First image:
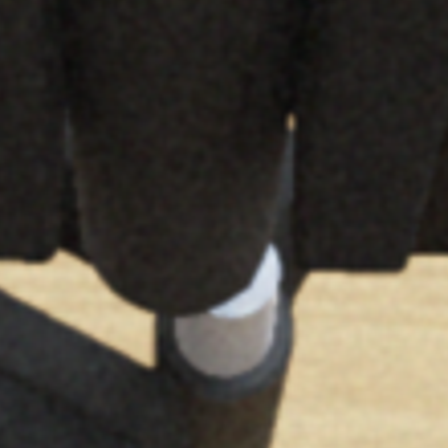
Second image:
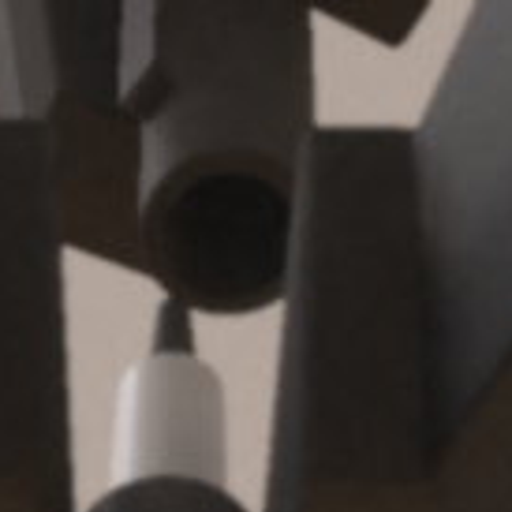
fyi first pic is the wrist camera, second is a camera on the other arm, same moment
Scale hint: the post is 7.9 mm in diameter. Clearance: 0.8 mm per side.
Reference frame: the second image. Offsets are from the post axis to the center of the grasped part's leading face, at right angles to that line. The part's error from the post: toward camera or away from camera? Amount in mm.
Toward camera, 2.4 mm.
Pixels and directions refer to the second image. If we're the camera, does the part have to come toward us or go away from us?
away from us
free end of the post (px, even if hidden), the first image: (235, 224)
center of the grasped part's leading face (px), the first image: (176, 227)
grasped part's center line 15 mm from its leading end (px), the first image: (179, 126)
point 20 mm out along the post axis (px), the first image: (249, 88)
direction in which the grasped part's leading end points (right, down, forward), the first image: [0.00, 0.15, 0.99]
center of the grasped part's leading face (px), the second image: (229, 238)
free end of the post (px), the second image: (174, 311)
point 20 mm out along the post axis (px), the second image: (178, 130)
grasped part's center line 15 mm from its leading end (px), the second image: (229, 104)
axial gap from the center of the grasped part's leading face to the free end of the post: 4.2 mm
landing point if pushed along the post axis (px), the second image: (229, 279)
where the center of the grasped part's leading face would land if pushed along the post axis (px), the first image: (176, 251)
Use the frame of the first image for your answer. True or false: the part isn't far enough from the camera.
True
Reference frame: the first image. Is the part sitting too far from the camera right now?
No
